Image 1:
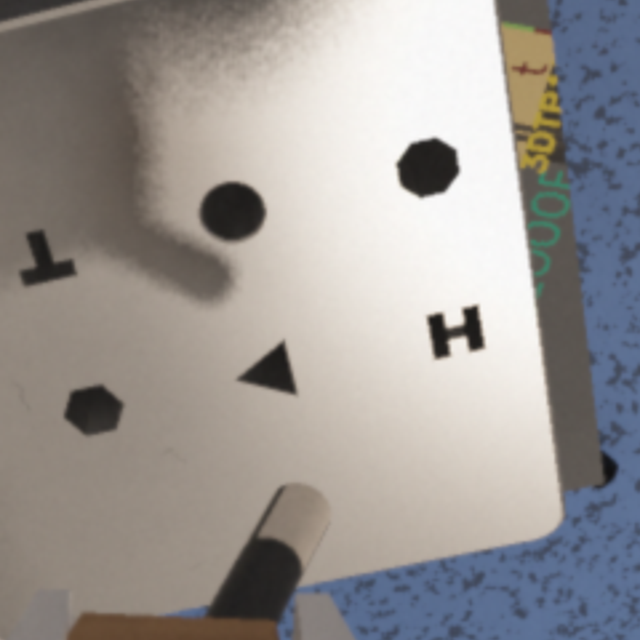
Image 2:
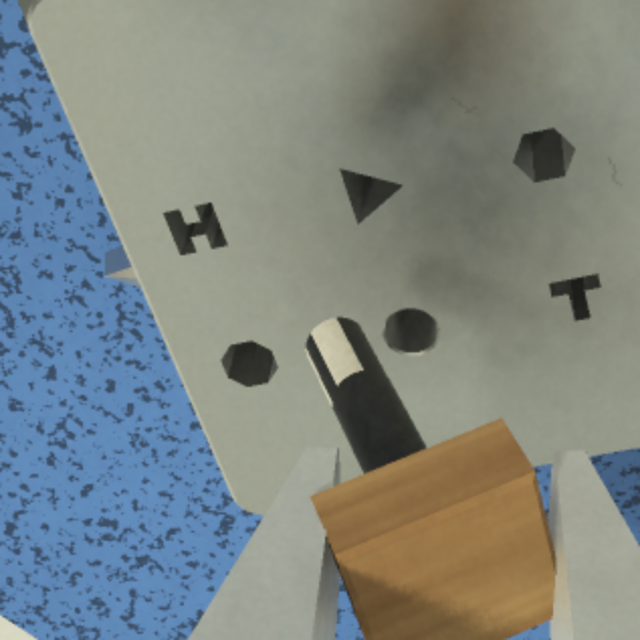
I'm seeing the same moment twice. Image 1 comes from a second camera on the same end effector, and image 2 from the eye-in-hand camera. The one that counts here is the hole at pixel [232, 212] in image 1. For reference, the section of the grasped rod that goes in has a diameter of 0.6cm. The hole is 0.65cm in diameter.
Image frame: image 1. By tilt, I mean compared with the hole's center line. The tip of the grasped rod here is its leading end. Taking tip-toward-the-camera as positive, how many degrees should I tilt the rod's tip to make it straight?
2.4 degrees
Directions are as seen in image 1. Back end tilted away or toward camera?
toward
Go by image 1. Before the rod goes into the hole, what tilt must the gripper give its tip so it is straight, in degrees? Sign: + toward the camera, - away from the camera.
+2.4°
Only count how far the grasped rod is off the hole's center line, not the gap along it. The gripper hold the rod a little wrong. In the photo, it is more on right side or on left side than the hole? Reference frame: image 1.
Right side
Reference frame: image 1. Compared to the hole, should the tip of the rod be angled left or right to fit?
Left.
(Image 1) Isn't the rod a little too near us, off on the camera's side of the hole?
No
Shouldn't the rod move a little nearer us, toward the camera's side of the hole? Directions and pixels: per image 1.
Yes
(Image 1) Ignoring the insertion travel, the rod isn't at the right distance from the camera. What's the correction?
Bring it closer to the camera.
